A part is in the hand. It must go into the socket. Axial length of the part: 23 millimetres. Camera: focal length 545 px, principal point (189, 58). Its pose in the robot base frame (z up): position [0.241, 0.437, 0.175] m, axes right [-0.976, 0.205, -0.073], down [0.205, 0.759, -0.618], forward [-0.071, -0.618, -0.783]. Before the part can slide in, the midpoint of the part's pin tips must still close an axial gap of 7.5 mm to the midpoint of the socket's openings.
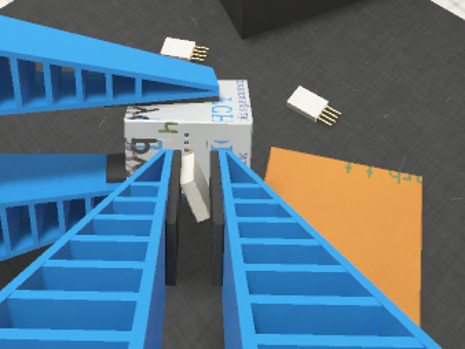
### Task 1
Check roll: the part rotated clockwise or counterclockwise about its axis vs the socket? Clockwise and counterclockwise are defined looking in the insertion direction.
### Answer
Counterclockwise
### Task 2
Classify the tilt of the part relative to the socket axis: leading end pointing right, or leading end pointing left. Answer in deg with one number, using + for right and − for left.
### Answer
-1
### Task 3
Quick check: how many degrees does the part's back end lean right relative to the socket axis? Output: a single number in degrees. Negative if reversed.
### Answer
1
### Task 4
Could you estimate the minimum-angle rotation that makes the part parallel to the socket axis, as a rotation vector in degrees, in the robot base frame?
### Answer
[-8, 3, -2]
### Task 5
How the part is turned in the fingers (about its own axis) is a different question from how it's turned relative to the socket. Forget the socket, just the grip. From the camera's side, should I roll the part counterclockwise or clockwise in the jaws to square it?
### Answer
clockwise
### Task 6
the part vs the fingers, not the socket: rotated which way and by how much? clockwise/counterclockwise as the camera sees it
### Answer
counterclockwise, 23°
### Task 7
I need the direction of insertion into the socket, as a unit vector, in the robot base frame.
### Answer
[-0.18, -0.85, -0.50]
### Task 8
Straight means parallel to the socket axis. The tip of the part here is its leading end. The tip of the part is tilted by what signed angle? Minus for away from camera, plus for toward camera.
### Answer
-8°
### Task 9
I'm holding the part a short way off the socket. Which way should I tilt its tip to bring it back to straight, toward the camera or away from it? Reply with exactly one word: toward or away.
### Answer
toward
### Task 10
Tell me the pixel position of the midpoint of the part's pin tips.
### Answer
(196, 161)
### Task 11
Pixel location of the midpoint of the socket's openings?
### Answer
(186, 146)
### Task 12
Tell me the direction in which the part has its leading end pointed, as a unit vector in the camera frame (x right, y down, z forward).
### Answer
[0.02, -0.23, 0.97]
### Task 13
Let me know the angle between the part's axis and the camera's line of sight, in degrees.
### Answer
24°
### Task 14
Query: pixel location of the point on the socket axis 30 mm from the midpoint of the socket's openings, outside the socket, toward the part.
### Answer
(181, 211)
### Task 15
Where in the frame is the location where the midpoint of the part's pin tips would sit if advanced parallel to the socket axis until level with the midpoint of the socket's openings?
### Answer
(196, 147)
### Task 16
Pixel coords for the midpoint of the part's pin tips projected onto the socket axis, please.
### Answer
(185, 160)
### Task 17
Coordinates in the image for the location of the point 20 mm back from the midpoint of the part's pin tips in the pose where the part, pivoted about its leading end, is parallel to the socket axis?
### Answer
(193, 205)
